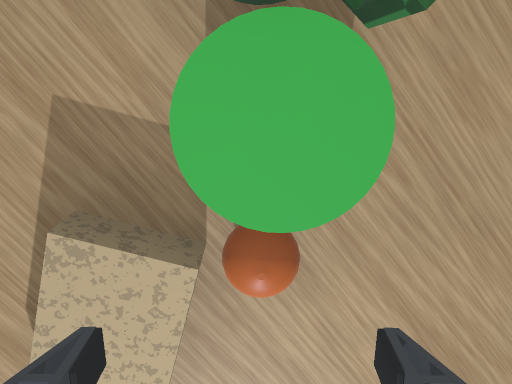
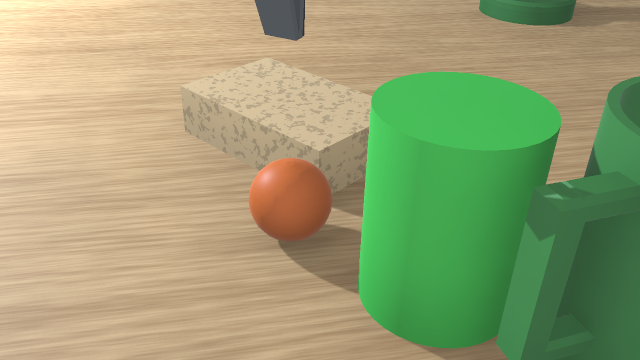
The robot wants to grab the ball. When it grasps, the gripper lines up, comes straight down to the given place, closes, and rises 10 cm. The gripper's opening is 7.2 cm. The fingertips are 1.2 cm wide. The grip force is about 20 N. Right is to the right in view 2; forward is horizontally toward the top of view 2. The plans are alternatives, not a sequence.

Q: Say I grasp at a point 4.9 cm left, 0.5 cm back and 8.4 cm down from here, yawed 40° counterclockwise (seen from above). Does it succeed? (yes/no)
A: no

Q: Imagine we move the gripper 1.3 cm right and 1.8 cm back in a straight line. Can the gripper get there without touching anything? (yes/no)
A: yes

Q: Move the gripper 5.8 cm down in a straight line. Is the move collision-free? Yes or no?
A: Yes

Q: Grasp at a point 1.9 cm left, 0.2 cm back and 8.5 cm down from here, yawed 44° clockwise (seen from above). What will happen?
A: It's held firmly, and lifts cleanly.
